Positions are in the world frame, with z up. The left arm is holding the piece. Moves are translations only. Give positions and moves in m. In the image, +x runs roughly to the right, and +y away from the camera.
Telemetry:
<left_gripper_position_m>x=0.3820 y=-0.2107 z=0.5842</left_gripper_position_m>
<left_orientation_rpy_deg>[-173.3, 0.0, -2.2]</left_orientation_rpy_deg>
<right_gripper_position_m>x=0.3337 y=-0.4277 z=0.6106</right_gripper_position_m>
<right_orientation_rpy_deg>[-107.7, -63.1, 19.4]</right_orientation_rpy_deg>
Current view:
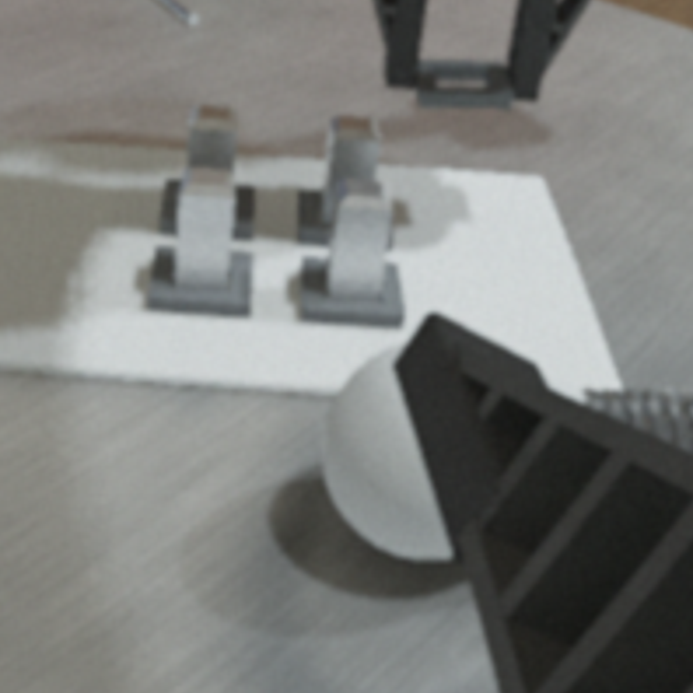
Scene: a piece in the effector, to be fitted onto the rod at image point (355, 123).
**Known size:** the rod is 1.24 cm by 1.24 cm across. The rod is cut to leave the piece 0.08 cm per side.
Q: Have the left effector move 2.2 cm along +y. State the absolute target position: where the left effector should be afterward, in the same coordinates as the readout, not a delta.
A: x=0.3820 y=-0.1887 z=0.5842
